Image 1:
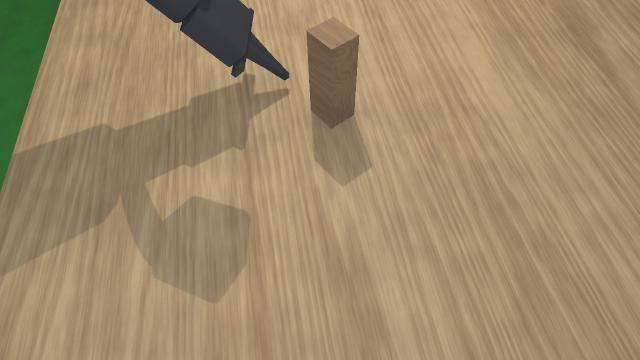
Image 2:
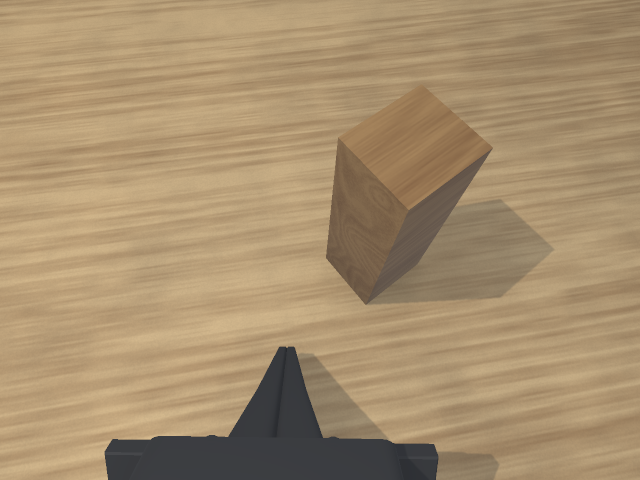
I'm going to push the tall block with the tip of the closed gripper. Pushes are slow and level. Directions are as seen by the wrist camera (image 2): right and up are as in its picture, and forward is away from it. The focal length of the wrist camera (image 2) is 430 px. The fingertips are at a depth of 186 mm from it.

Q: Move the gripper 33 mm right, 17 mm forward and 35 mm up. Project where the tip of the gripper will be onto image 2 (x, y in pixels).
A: (360, 268)

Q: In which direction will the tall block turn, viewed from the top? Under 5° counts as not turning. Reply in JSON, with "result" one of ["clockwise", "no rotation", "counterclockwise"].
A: {"result": "no rotation"}

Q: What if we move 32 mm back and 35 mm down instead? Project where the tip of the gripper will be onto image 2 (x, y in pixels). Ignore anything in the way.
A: (280, 474)

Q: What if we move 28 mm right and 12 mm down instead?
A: (352, 380)
